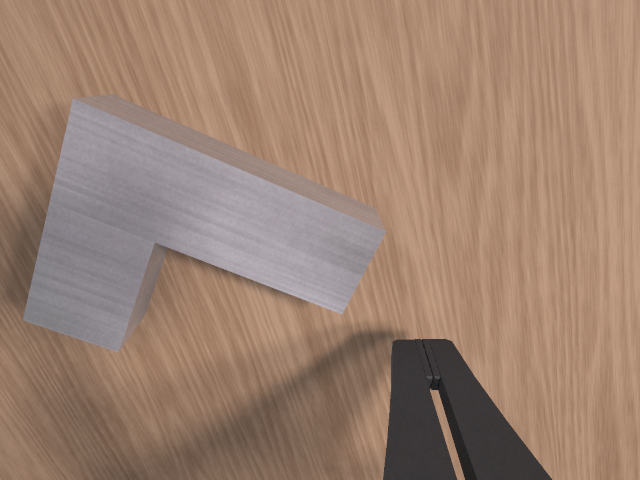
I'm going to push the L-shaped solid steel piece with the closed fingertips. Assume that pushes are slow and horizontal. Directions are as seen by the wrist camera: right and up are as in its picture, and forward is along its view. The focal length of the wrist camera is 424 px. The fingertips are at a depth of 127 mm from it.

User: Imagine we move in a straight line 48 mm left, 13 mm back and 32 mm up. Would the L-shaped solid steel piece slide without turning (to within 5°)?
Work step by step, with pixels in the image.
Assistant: The push goes from (420, 344) to (254, 236).
In the image, it goes mostly left.
The center of mass is at (188, 225). Projected to the push's height, it's at (182, 231).
The push's line passes above the center of mass.
Pushing left, above the center of mass, turns it counterclockwise.
Answer: No.

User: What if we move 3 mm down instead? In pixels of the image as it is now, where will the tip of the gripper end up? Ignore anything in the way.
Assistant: (420, 353)

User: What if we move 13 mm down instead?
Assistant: (420, 387)

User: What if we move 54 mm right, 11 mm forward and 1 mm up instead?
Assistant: (577, 334)

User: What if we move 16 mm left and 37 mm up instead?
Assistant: (366, 221)
